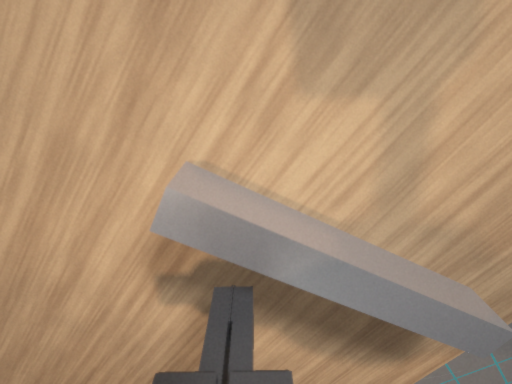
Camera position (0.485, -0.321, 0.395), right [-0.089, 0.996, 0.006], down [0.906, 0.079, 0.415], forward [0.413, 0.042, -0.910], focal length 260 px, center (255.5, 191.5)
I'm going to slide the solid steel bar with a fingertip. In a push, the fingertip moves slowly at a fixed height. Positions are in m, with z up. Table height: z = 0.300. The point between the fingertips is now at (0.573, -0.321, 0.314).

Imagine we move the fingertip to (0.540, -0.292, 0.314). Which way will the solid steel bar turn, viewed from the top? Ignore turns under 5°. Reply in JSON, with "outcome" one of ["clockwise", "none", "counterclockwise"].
{"outcome": "clockwise"}

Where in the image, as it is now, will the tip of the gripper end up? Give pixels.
(316, 241)

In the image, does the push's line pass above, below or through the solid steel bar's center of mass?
Above it

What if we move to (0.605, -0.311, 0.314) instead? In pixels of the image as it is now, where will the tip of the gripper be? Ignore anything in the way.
(252, 351)
